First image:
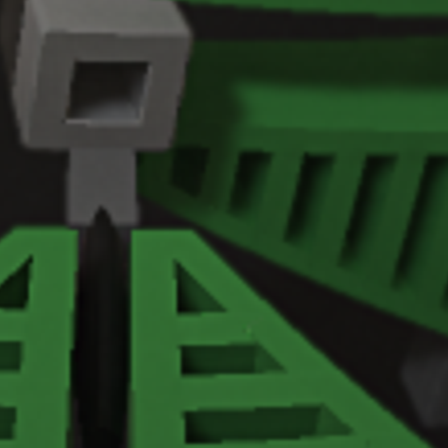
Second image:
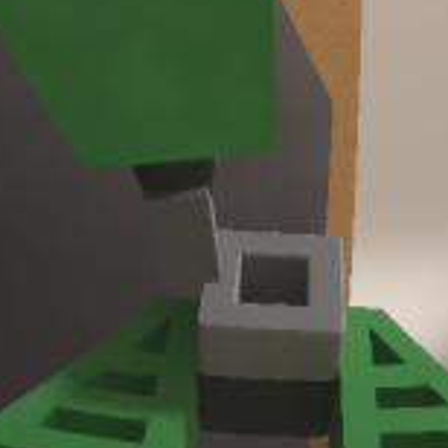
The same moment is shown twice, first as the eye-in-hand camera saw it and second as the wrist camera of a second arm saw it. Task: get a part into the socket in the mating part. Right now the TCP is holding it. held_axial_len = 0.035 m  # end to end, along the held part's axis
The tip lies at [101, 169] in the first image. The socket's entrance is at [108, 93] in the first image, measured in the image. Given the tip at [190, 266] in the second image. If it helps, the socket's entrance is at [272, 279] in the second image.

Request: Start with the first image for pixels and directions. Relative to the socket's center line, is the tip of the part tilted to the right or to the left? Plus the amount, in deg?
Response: 11° right

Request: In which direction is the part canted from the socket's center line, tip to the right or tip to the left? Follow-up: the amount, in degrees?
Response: 11° right

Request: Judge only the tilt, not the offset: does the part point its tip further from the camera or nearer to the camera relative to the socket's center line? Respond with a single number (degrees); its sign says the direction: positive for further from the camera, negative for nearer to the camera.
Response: -3

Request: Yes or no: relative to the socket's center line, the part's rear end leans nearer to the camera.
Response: No

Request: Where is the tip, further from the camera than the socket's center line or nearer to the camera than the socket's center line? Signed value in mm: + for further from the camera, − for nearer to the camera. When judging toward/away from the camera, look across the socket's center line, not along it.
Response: 7.6

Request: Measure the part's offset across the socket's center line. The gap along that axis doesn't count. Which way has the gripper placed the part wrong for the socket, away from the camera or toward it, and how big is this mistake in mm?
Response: Away from the camera, 7.6 mm.

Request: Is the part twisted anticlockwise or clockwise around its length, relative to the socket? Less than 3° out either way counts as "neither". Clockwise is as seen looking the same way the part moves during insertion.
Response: Anticlockwise

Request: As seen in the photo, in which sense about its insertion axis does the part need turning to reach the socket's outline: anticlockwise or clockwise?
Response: clockwise
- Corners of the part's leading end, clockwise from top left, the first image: [69, 146], [134, 147], [132, 191], [69, 190]
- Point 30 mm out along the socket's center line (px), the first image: [184, 289]
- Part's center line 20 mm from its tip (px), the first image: [101, 314]
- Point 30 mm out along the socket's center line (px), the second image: [285, 58]
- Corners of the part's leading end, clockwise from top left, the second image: [161, 251], [219, 247], [220, 283], [159, 286]
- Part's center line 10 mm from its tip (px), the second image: [178, 192]
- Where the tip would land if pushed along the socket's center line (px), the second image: [190, 274]
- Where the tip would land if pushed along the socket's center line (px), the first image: [99, 161]

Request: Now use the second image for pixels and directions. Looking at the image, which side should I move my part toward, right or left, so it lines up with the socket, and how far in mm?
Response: Right, 8.2 mm

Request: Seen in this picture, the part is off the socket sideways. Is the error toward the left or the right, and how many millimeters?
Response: Toward the left, 8.2 mm
